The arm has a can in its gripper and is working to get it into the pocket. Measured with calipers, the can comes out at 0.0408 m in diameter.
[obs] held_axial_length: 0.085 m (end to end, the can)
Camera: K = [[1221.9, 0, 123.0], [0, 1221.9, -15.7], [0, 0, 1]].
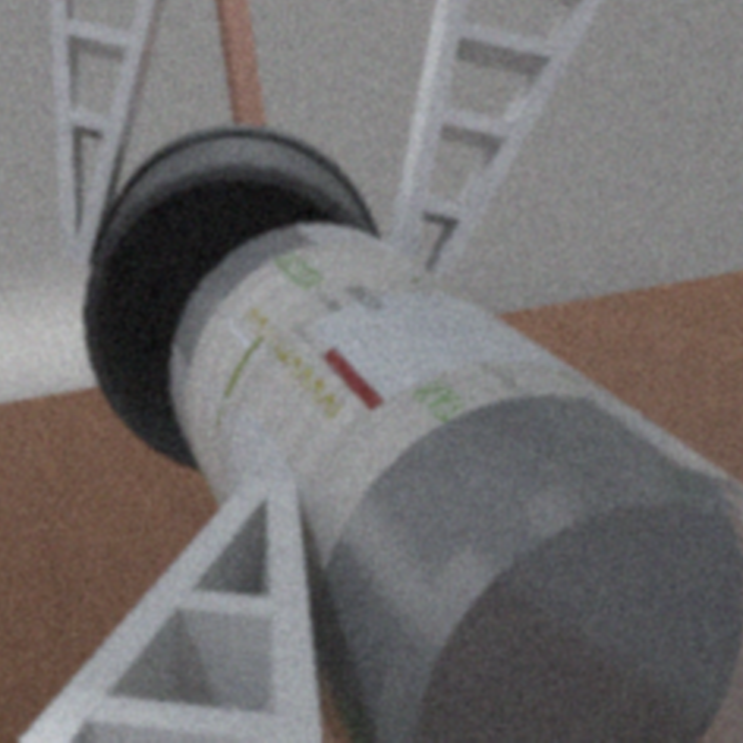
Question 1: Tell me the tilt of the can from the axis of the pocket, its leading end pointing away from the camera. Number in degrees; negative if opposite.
-2

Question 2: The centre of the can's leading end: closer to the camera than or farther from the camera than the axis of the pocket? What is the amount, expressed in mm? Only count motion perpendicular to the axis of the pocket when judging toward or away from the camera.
farther, 3.0 mm

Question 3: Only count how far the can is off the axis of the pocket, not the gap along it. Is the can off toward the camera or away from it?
away

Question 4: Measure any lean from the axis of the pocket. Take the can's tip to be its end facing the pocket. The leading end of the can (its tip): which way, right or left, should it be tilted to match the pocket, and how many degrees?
Right, 14°

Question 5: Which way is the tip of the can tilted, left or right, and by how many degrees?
Left, 14 degrees

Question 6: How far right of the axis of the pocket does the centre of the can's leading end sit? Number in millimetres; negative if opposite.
9.9

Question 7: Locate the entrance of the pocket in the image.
[238, 323]

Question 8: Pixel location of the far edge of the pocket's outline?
[247, 466]

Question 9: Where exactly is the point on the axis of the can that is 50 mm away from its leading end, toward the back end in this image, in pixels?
[452, 527]

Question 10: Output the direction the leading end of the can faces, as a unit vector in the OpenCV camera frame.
[-0.15, -0.03, 0.99]

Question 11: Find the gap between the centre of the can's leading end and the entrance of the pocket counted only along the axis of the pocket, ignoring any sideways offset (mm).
10.0 mm

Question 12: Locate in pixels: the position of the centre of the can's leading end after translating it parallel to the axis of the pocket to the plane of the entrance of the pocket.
[304, 340]
